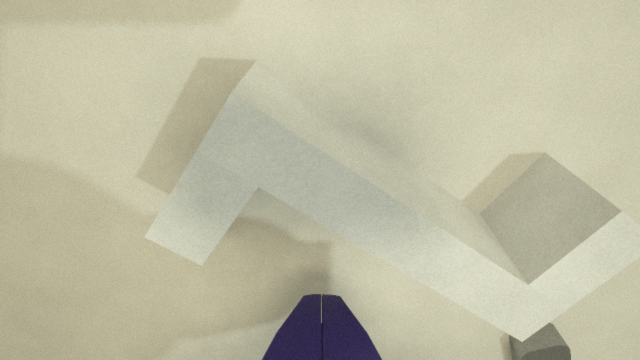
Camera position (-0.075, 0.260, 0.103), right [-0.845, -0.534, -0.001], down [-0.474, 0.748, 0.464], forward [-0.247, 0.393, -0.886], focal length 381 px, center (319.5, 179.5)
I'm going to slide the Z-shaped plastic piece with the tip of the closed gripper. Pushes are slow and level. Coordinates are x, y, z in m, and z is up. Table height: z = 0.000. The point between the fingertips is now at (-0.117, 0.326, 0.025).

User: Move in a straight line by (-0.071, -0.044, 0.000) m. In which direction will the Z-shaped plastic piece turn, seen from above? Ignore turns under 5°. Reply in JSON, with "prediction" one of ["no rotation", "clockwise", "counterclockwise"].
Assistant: {"prediction": "counterclockwise"}

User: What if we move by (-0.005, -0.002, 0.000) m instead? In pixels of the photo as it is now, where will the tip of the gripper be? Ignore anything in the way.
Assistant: (342, 305)

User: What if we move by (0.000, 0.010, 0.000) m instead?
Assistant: (302, 324)

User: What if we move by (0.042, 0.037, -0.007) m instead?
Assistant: (137, 306)

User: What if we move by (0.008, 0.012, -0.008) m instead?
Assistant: (277, 296)
